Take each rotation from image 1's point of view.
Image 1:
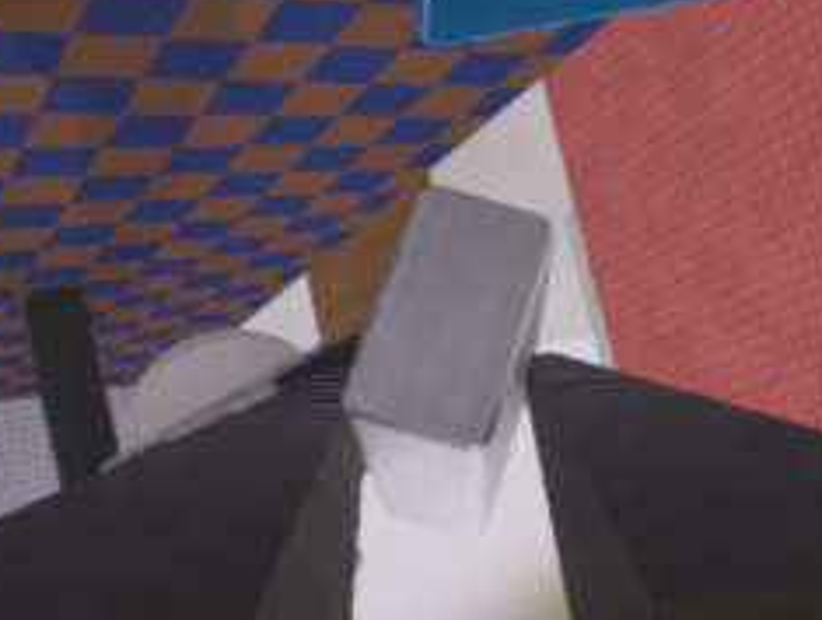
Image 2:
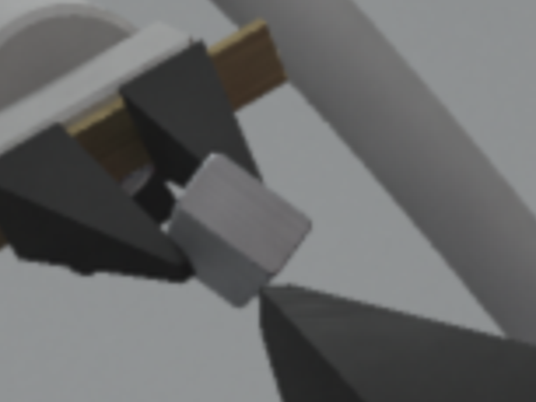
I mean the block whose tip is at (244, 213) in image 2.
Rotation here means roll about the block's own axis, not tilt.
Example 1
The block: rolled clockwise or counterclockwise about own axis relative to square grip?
clockwise
